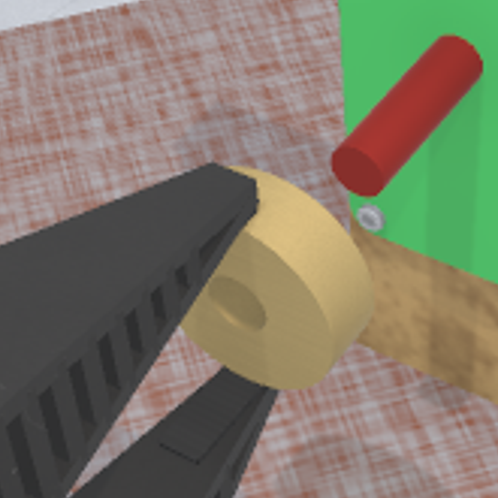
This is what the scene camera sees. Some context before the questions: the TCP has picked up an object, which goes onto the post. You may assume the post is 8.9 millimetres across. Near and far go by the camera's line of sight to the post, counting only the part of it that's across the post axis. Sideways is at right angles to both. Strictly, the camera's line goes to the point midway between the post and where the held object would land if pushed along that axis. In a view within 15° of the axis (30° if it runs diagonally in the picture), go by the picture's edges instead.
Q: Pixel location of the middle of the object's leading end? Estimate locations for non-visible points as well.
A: (280, 255)

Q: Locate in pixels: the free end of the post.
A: (356, 172)

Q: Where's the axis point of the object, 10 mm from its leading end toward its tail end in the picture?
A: (238, 301)

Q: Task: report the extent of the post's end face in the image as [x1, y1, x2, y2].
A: [330, 146, 383, 197]

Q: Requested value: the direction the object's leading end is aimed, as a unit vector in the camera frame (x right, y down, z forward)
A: [0.56, -0.62, 0.55]

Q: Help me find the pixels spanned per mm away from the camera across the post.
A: 4.4

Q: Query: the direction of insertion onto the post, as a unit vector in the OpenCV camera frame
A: [0.55, -0.62, 0.55]

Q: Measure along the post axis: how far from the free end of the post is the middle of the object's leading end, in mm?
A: 19.4 mm

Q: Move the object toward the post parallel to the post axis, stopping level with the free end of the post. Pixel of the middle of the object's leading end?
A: (355, 171)

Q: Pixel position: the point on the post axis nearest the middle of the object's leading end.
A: (281, 256)

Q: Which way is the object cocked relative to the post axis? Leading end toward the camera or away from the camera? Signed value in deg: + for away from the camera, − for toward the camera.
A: -0.1
